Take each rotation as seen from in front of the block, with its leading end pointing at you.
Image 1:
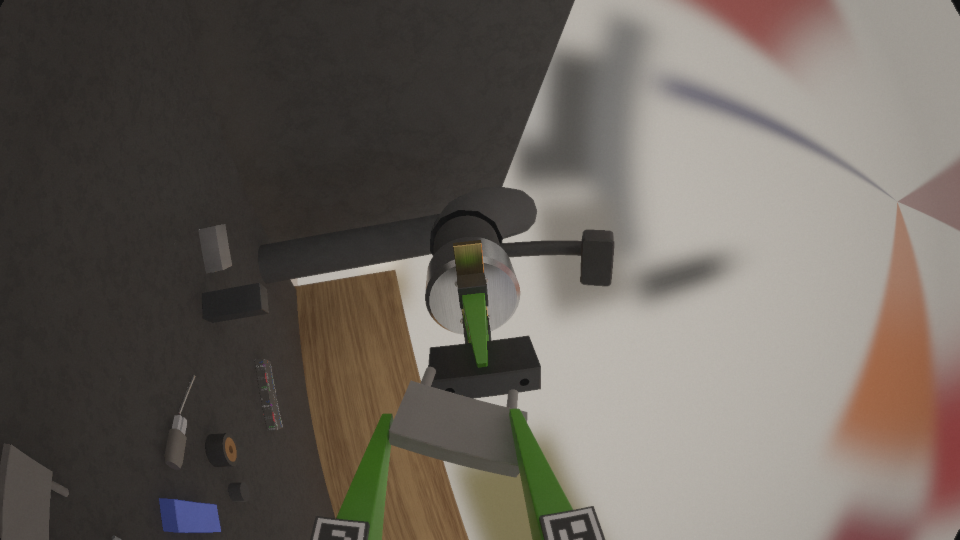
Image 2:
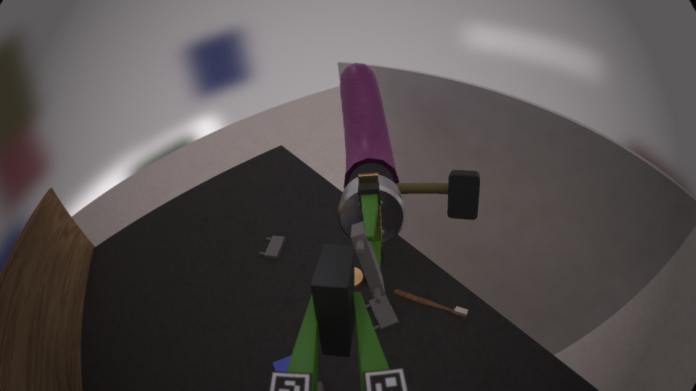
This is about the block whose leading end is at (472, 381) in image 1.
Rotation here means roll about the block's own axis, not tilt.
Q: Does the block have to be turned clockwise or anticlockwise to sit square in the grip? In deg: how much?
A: Clockwise, 13 degrees

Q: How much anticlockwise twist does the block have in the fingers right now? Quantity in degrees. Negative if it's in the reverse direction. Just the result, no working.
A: 13
